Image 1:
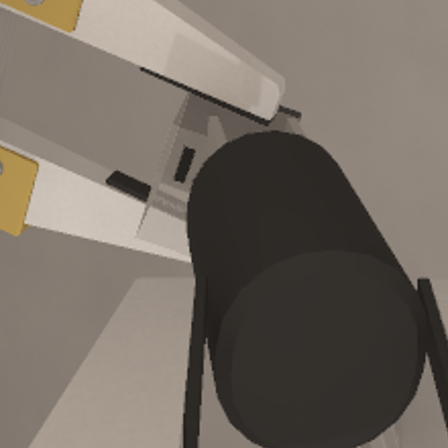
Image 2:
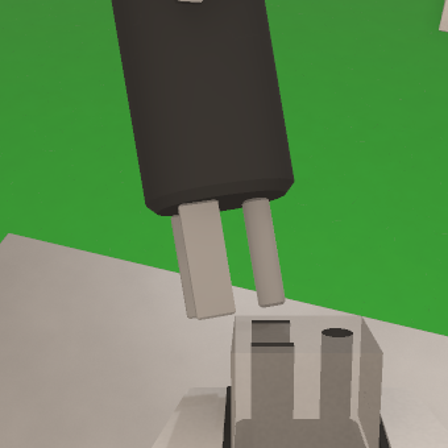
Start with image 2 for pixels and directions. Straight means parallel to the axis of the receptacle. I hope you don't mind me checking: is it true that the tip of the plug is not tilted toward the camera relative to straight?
No
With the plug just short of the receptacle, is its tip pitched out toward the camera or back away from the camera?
Out toward the camera
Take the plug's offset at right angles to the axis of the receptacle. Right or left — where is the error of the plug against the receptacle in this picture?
Left
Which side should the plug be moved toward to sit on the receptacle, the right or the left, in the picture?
right
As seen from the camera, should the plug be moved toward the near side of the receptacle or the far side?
near
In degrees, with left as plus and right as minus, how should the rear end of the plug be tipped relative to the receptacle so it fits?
-10°
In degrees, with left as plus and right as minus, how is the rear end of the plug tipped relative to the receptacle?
+10°
